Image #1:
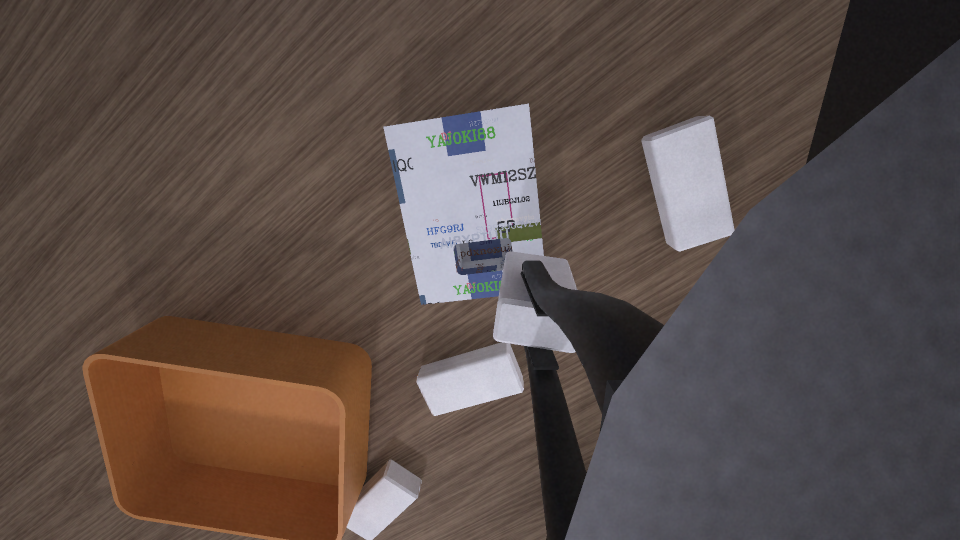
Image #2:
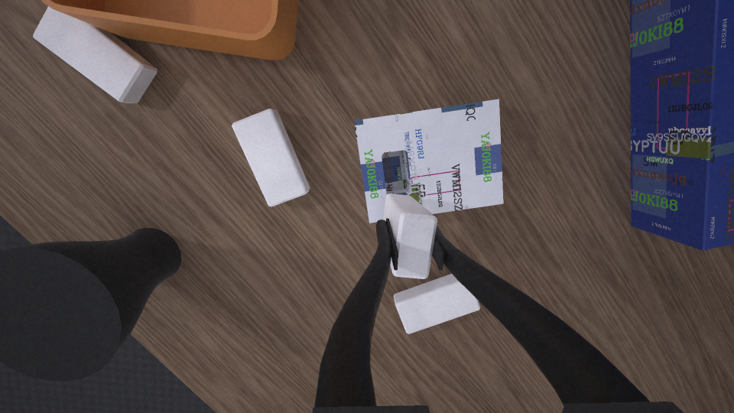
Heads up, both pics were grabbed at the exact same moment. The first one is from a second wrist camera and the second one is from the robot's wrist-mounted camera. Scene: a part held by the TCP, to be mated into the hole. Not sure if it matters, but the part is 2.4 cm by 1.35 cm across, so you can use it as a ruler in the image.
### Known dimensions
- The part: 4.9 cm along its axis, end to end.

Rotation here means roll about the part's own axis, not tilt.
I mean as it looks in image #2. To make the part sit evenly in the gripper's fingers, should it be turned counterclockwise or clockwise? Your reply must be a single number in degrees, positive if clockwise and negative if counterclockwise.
-6

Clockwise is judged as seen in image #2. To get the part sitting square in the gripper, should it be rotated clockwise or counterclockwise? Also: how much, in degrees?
Counterclockwise, 6°

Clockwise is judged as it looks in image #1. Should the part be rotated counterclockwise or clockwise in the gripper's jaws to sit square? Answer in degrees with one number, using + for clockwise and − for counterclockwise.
-6
